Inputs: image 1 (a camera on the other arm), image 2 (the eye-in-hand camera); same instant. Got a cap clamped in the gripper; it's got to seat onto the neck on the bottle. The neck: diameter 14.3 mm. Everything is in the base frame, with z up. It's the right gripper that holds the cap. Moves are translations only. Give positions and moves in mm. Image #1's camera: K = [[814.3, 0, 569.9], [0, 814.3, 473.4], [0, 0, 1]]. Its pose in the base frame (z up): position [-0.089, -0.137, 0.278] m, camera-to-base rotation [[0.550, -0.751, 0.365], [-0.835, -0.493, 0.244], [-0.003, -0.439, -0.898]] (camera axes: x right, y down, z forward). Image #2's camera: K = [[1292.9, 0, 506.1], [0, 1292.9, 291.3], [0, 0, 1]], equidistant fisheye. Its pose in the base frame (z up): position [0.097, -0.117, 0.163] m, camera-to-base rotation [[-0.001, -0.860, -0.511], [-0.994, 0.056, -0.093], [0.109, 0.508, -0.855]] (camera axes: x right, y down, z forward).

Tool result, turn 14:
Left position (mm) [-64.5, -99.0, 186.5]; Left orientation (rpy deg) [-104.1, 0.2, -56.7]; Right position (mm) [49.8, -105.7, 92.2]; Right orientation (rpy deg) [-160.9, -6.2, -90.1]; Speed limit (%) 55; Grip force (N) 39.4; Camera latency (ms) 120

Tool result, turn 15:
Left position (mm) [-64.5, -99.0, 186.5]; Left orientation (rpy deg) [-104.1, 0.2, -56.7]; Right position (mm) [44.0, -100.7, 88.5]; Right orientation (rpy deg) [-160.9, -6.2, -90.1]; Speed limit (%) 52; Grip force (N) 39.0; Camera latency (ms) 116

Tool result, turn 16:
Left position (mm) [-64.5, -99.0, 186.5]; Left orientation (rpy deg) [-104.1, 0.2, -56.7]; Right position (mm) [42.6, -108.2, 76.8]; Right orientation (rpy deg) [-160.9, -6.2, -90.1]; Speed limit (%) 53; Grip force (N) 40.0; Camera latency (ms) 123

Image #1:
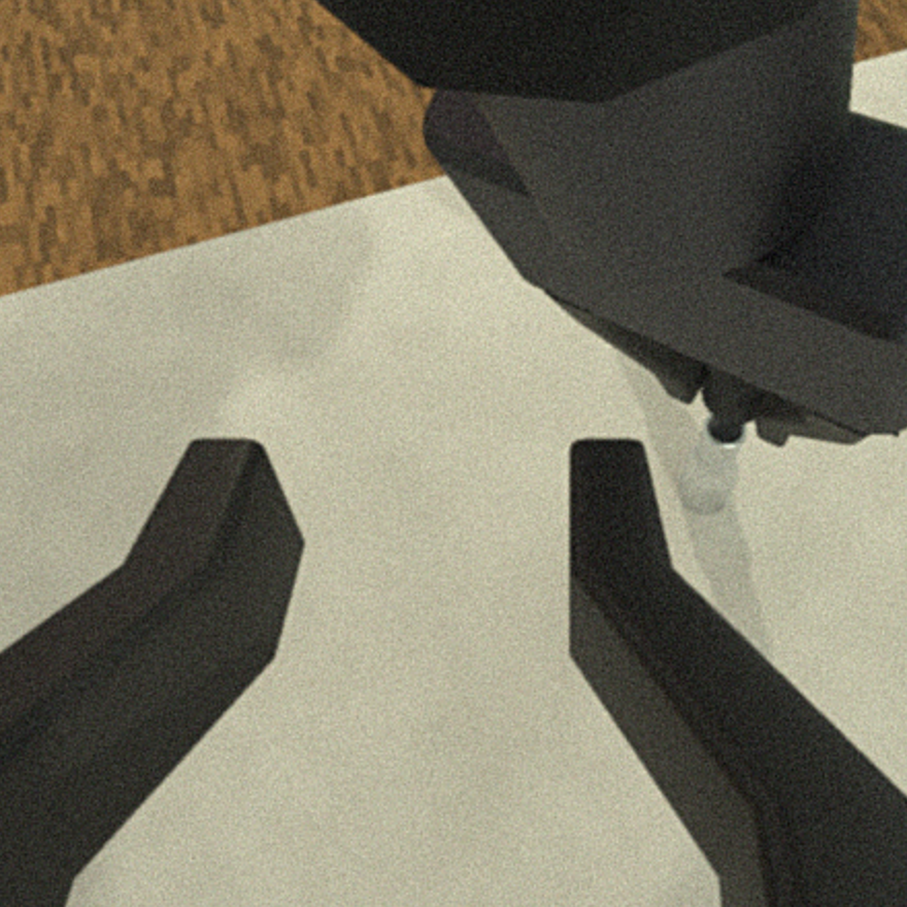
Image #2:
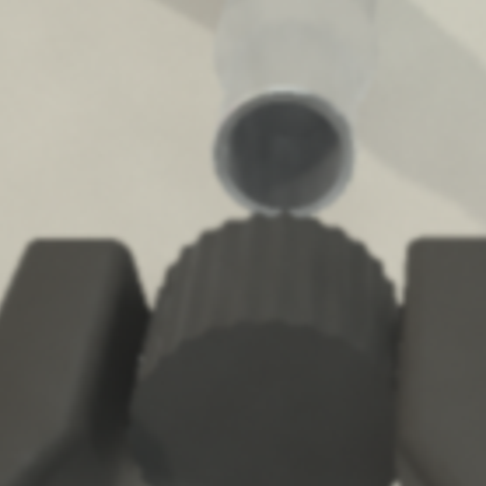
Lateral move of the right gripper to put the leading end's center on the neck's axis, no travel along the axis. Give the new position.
[45.9, -107.9, 76.8]

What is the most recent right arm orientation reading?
[-160.9, -6.2, -90.1]

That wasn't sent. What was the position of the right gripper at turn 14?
[49.8, -105.7, 92.2]
